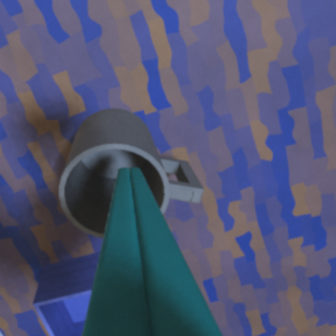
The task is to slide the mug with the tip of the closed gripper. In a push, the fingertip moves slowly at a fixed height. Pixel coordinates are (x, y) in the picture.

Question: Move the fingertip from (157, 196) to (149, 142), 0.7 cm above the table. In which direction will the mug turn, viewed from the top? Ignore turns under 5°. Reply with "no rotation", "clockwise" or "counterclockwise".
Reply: counterclockwise
